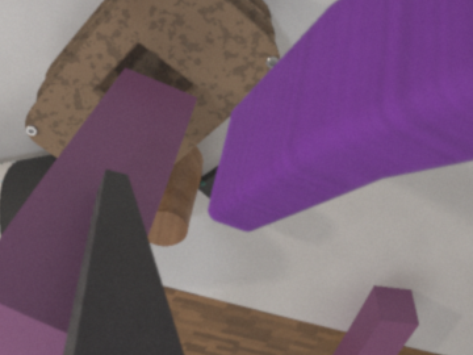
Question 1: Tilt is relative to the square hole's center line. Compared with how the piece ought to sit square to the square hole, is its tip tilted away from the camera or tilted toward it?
Away from the camera
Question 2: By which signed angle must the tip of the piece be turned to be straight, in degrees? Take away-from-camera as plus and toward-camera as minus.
-10°
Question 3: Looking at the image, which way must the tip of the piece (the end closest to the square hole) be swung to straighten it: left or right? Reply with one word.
left
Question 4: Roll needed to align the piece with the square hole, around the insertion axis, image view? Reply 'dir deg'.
cw 21
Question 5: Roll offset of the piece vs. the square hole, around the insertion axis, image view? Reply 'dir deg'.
ccw 21
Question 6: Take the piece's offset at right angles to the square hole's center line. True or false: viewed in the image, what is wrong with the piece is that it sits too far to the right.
True
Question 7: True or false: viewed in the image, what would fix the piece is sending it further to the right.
False
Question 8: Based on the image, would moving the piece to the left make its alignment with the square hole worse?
No
